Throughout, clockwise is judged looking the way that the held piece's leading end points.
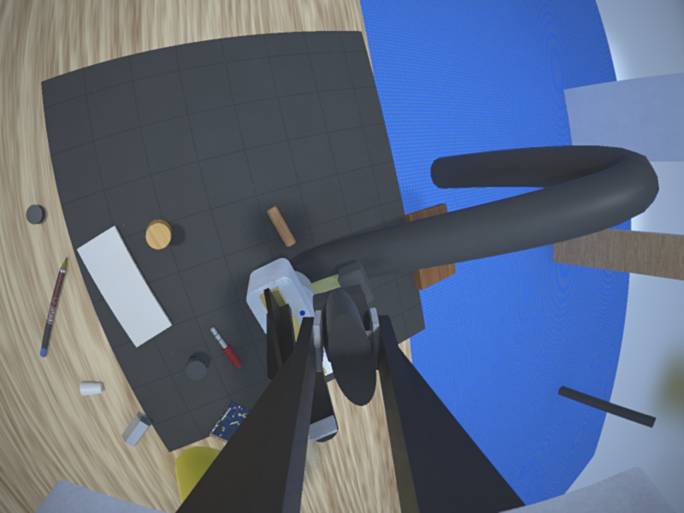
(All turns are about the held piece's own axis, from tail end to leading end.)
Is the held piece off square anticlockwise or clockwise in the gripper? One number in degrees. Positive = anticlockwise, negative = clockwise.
10
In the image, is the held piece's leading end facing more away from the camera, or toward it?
Away
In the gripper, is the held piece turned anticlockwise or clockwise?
Anticlockwise
